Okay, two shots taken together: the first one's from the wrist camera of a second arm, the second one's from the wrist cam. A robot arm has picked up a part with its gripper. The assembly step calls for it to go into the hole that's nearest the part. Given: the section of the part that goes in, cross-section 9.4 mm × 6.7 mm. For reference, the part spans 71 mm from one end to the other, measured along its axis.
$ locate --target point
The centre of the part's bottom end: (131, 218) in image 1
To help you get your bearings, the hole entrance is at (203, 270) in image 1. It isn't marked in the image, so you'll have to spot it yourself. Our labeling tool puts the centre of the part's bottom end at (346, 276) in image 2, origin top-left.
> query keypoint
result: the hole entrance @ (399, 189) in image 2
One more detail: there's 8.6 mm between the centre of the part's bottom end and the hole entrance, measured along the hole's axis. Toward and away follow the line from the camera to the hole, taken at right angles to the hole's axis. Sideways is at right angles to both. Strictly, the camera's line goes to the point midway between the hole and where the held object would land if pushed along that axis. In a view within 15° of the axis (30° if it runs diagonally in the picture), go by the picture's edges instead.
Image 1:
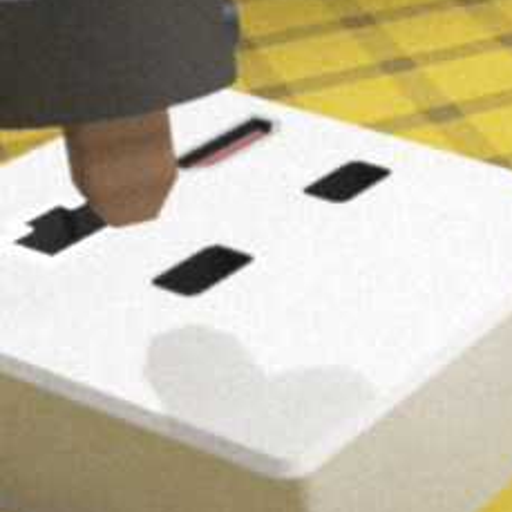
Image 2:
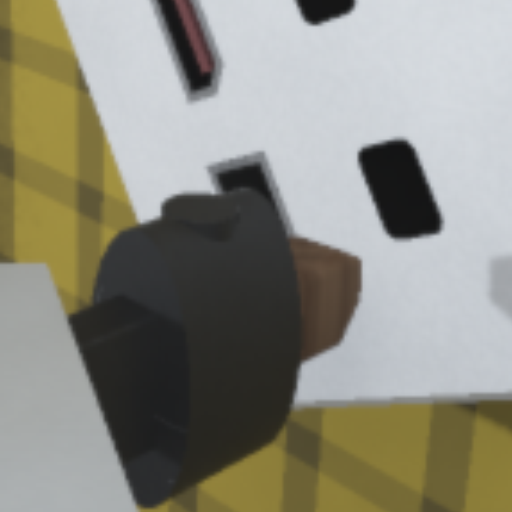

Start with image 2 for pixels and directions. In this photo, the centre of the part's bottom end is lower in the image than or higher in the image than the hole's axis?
lower
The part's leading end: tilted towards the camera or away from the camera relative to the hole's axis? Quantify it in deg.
0°
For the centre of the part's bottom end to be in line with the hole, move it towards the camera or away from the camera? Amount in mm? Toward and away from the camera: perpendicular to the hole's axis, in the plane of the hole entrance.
towards, 4.0 mm
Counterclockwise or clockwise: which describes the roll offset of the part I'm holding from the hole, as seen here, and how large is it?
Clockwise, 27°.
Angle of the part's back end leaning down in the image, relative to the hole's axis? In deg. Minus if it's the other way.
-4
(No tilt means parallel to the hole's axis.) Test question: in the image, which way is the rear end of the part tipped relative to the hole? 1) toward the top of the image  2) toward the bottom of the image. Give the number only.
1
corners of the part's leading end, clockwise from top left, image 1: (103, 218), (151, 207), (160, 219), (111, 230)
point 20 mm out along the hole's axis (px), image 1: (171, 108)
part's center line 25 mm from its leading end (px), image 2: (155, 363)
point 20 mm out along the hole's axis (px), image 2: (271, 261)
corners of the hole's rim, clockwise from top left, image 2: (352, 149), (409, 135), (448, 232), (389, 242)
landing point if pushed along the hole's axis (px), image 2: (397, 245)
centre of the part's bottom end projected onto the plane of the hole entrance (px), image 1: (146, 286)
